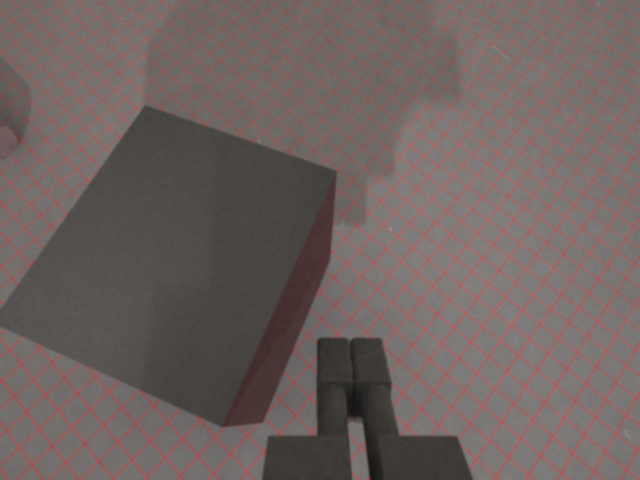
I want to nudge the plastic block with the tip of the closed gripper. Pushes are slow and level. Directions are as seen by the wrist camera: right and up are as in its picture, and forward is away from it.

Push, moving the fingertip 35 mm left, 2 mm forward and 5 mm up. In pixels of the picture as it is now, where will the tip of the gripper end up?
[241, 342]

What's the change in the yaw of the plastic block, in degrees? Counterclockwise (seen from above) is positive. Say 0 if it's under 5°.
-18
